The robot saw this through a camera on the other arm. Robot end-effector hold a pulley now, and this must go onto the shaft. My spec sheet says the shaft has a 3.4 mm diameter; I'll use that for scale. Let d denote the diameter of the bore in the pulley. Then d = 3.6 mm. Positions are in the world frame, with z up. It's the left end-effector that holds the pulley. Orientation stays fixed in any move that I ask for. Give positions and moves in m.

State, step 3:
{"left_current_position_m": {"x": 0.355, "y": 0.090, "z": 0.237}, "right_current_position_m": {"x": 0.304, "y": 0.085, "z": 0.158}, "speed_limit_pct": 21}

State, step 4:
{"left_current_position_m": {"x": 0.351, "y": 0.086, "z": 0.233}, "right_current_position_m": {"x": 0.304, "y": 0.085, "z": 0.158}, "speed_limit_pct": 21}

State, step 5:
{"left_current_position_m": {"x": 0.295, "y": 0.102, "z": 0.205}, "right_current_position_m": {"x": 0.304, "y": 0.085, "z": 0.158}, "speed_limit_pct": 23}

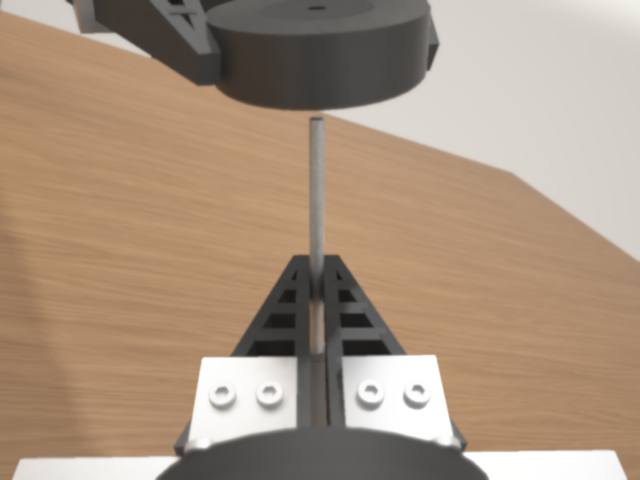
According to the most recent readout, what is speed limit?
23%
